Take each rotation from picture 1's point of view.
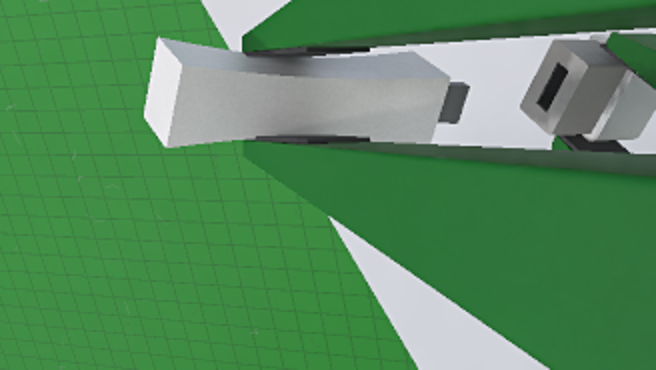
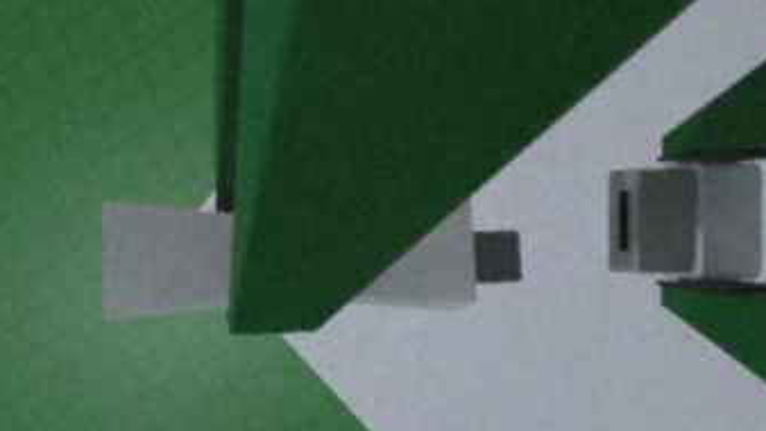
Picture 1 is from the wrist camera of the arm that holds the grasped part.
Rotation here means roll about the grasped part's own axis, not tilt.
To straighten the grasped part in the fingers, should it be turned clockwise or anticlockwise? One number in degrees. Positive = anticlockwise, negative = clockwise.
23.9
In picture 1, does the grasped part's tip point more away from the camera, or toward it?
Away
